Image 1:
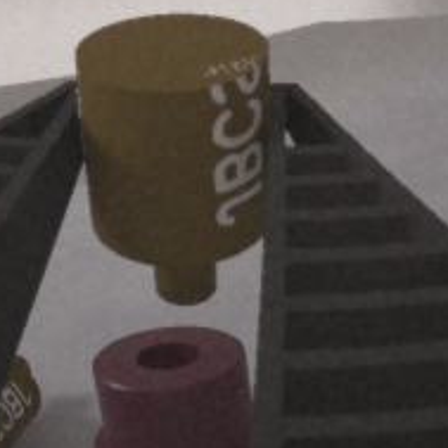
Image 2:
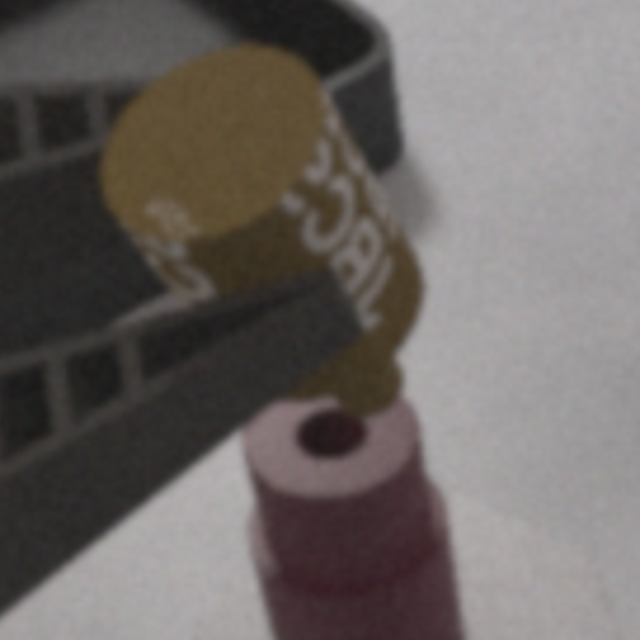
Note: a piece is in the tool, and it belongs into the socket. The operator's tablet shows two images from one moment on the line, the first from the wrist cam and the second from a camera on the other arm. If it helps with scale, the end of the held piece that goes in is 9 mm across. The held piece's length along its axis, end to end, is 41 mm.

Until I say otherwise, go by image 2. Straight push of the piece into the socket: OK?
No. Tilt the piece's upper end 17° right and 6° to the far side, pivoting on its tip. Shift the piece 5.7 mm left and 3.1 mm to the far side. Then guide it straight in.
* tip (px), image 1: [186, 288]
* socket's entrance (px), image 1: [168, 355]
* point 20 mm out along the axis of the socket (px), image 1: [149, 237]
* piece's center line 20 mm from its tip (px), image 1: [179, 183]
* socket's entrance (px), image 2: [331, 433]
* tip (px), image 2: [371, 388]
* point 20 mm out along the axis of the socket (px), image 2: [306, 304]
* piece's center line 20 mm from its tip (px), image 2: [300, 278]
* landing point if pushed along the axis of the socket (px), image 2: [380, 444]
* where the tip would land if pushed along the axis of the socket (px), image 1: [194, 338]

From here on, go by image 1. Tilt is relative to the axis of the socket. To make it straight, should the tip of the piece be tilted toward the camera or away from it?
The tip should be tilted 18° toward the camera.

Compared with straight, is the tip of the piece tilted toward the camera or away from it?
The tip is tilted 18° away from the camera.
